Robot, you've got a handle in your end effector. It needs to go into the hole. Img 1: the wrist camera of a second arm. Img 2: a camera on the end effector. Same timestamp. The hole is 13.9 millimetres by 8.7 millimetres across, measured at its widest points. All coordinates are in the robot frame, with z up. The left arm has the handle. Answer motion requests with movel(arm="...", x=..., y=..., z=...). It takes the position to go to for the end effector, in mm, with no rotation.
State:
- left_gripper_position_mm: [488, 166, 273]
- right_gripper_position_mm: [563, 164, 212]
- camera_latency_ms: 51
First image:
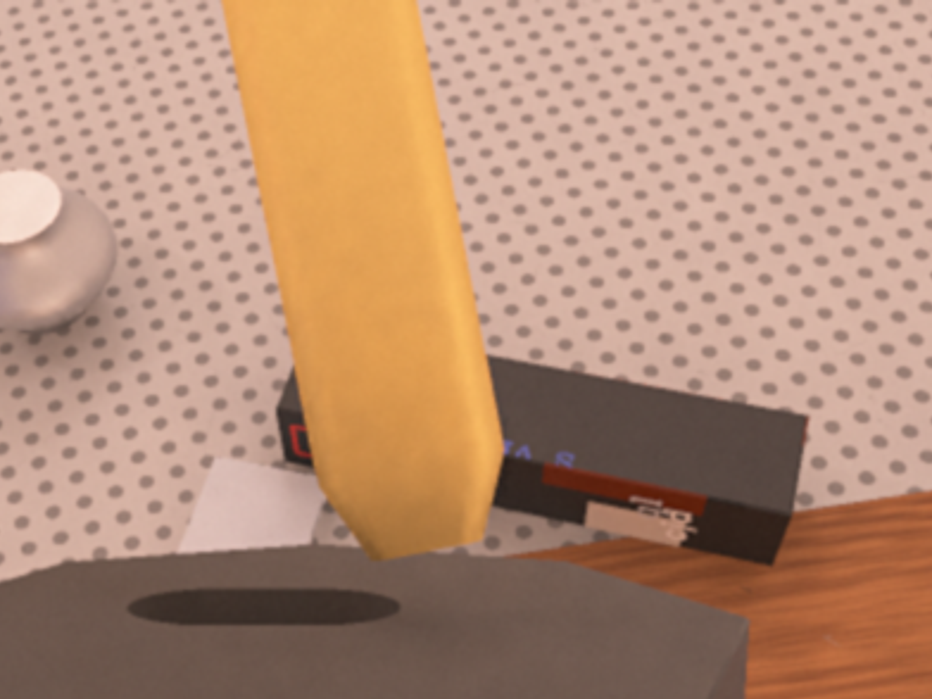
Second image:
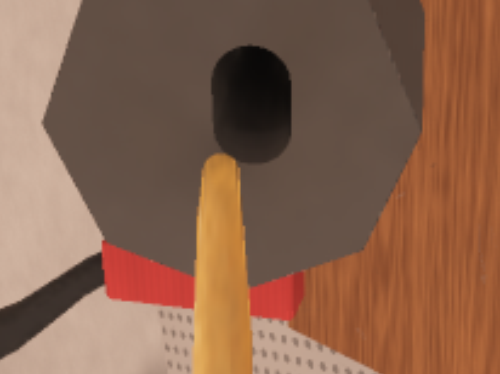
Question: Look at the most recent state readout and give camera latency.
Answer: 51 ms
